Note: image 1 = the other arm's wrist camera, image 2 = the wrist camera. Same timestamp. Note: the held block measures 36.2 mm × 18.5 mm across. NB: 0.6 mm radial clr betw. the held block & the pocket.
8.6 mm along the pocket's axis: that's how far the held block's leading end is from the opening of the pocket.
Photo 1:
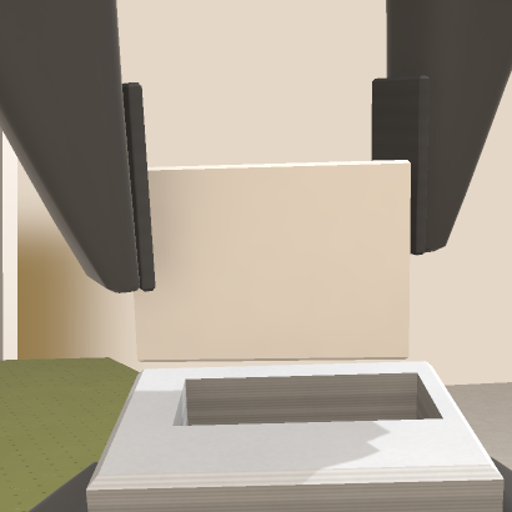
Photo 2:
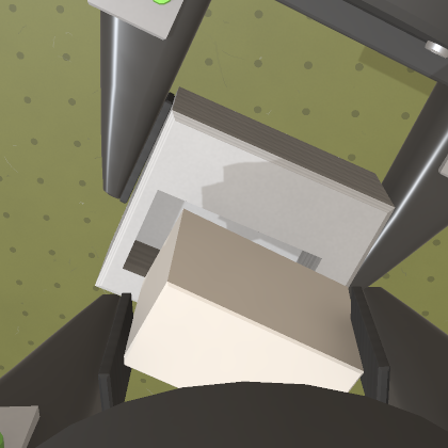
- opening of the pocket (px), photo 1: (303, 397)
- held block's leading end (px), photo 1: (274, 347)
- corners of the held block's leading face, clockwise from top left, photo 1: (163, 337), (392, 334), (405, 359), (141, 362)
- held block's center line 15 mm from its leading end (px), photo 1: (272, 243)
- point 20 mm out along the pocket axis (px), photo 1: (301, 265)
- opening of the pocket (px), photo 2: (221, 263)
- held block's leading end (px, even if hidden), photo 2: (245, 282)
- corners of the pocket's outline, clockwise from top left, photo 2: (157, 189), (322, 258), (281, 331), (122, 268)
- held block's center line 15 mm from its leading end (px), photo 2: (243, 328)
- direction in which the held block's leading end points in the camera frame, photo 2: [0.05, -0.42, 0.91]
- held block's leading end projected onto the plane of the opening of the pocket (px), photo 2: (244, 262)
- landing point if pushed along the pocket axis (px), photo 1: (276, 403)
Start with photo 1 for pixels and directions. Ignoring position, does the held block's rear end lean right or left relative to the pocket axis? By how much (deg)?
0 degrees
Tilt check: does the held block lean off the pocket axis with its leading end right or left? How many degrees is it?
0 degrees
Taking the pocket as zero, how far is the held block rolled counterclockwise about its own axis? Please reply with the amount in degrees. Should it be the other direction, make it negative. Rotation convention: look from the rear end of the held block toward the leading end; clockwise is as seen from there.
-3
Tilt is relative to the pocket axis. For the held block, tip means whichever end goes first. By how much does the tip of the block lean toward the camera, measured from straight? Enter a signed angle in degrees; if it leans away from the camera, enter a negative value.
5°
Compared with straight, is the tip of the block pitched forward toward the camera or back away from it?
The tip is pitched forward toward the camera.
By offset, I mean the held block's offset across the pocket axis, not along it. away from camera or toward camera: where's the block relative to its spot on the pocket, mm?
toward camera, 2.2 mm
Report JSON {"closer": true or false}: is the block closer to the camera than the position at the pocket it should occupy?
{"closer": true}
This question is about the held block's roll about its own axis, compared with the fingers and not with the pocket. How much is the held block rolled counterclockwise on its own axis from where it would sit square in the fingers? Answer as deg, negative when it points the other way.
-29
